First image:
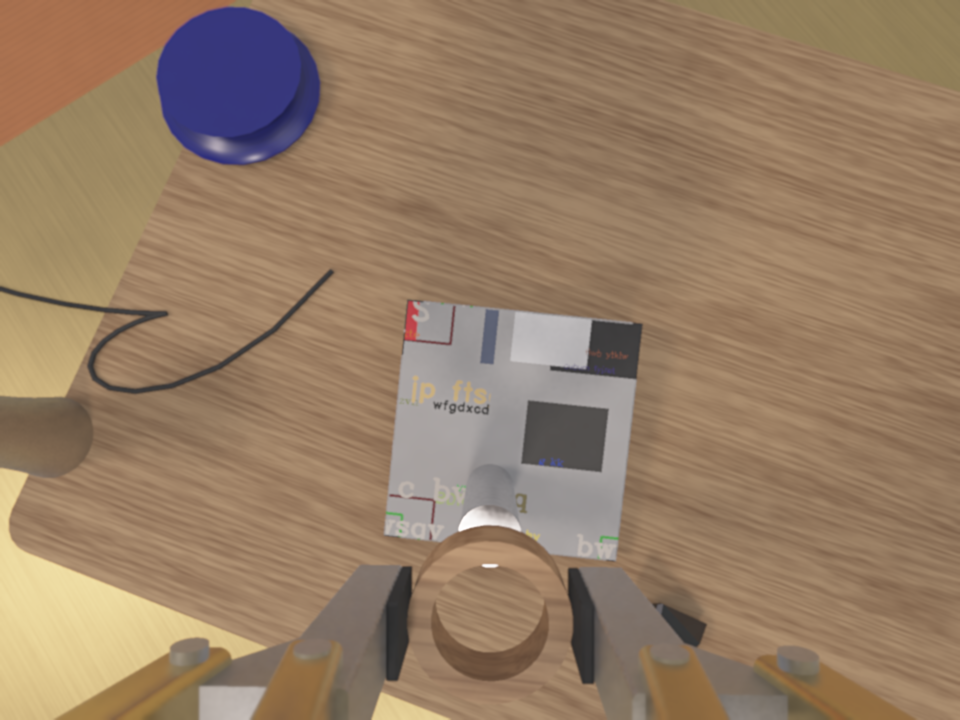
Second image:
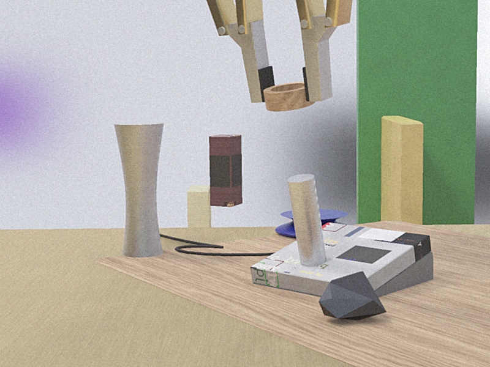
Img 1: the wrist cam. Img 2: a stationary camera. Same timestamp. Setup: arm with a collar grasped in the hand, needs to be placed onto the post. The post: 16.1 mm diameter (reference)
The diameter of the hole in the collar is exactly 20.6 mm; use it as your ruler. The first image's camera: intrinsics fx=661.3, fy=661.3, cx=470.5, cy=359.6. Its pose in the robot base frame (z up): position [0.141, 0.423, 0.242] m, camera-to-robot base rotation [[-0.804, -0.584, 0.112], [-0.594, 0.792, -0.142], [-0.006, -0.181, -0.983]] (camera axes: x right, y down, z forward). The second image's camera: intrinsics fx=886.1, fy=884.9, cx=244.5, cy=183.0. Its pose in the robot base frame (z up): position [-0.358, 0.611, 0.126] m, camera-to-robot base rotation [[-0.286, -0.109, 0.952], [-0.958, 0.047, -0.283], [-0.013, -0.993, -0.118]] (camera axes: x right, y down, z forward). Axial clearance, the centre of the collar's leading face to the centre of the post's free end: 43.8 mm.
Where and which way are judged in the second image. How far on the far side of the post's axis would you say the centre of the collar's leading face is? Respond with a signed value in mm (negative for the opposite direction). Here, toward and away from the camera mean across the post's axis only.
1.1
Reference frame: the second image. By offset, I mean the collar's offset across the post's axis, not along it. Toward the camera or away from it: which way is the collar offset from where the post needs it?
Away
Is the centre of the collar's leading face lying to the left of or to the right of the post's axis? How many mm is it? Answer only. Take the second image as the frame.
Right, 0.8 mm
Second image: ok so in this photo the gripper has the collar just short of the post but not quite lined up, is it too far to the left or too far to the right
too far to the right
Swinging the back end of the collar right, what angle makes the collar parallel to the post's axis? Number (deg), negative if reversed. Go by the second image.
-0.2
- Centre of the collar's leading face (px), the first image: [489, 598]
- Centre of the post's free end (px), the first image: [489, 535]
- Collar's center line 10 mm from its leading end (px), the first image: [489, 621]
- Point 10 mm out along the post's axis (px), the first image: [489, 548]
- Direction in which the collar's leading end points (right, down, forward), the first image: [0.03, -0.04, 1.00]
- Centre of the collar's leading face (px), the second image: [290, 105]
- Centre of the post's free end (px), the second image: [300, 178]
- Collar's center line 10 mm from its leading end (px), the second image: [288, 88]
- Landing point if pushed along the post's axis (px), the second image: [301, 177]
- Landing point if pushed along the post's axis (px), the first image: [489, 530]
